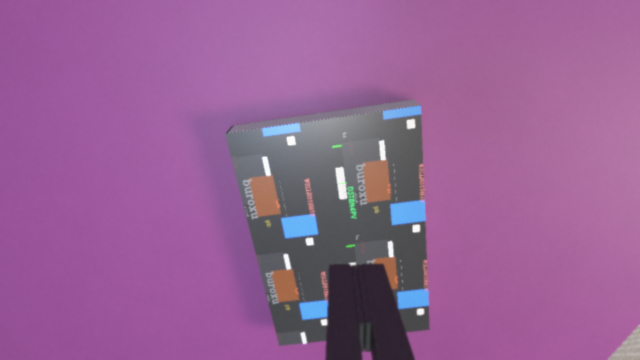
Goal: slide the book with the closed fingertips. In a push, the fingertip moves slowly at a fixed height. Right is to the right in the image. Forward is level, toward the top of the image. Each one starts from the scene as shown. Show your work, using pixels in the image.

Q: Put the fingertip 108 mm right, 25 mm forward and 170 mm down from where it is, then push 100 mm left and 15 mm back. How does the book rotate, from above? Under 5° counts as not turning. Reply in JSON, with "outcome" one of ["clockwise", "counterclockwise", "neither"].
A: Center of mass: [339, 236]
Path: [481, 106] to [347, 125]
Looking along the push, its line passes 100 mm right of the center of mass.
Pushing on the right turns it counterclockwise.
Answer: {"outcome": "counterclockwise"}

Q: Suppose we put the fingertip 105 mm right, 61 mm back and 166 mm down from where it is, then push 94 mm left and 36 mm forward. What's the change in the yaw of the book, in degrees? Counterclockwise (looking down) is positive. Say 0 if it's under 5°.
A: Center of mass: [339, 236]
Path: [462, 210] to [351, 170]
Looking along the push, its line passes 64 mm right of the center of mass.
Pushing on the right turns it counterclockwise.
Answer: 29

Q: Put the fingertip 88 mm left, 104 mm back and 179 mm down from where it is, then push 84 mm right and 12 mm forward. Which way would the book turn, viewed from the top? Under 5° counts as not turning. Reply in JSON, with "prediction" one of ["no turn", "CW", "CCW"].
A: Center of mass: [339, 236]
Path: [237, 244] to [329, 234]
The line of the push goes through the center of mass.
That leaves almost no lever to turn it.
Answer: {"prediction": "no turn"}

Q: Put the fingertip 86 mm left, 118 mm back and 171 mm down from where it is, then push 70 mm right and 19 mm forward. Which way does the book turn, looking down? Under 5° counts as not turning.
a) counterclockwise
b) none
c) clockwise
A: Center of mass: [339, 236]
Path: [239, 263] to [317, 245]
Looking along the push, its line passes 3 mm right of the center of mass.
That leaves almost no lever to turn it.
Answer: b

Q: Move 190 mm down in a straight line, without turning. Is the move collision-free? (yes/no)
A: Path of the gripper's tip: [356, 276] to [336, 131]
Height above the table: 186 mm to -4 mm
After 163 mm, a finger hits the book at [339, 134].
Answer: no
